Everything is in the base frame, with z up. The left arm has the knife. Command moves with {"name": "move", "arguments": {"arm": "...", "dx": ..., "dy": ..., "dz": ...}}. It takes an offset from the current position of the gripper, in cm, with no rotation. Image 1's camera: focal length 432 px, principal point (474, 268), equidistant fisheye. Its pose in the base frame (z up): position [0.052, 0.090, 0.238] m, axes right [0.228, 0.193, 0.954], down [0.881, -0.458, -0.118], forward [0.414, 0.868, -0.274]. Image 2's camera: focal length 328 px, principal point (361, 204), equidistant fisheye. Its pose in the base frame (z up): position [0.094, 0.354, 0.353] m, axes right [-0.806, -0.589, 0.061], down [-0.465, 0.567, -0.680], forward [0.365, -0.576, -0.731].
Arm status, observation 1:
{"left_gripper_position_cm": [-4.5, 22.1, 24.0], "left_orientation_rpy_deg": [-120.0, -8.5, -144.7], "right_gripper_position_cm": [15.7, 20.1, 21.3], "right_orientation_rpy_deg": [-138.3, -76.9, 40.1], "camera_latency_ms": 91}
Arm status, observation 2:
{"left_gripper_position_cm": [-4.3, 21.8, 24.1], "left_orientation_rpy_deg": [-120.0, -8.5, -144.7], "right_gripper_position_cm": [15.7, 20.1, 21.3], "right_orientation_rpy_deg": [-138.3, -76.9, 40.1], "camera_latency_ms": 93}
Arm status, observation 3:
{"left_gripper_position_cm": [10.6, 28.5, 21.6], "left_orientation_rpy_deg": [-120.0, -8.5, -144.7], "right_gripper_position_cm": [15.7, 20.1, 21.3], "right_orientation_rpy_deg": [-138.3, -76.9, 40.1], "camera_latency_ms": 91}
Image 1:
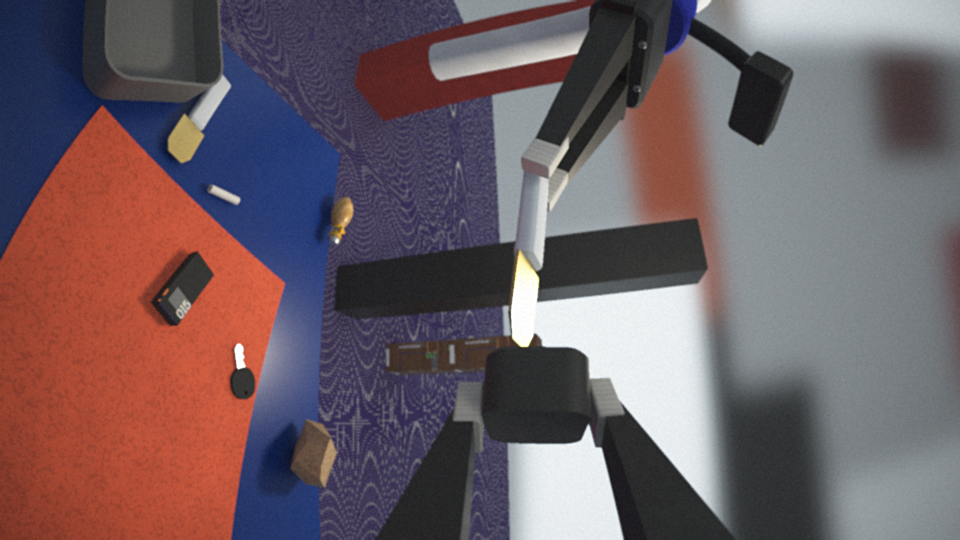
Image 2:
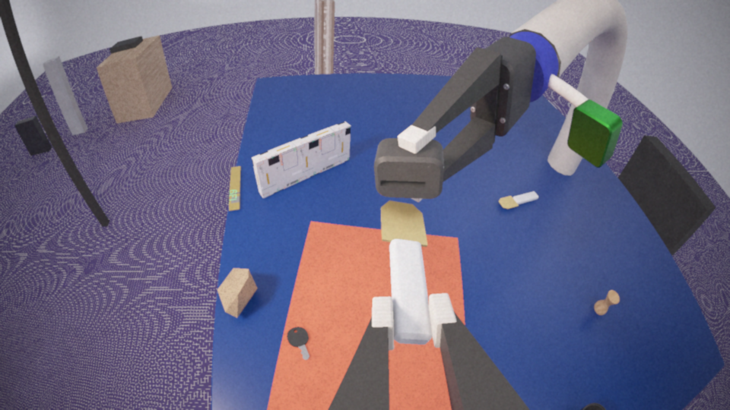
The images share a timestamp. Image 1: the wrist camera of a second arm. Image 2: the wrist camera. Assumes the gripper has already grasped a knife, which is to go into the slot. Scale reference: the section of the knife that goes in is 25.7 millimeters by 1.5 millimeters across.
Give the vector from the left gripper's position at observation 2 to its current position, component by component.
[14.9, 6.7, -2.5]

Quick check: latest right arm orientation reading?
[-138.3, -76.9, 40.1]

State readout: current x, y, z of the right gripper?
[15.7, 20.1, 21.3]

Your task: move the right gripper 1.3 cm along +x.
{"name": "move", "arguments": {"arm": "right", "dx": 1.3, "dy": 0.0, "dz": 0.0}}

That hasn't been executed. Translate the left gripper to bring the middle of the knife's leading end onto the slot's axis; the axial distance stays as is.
{"name": "move", "arguments": {"arm": "left", "dx": 0.1, "dy": 0.0, "dz": 0.5}}
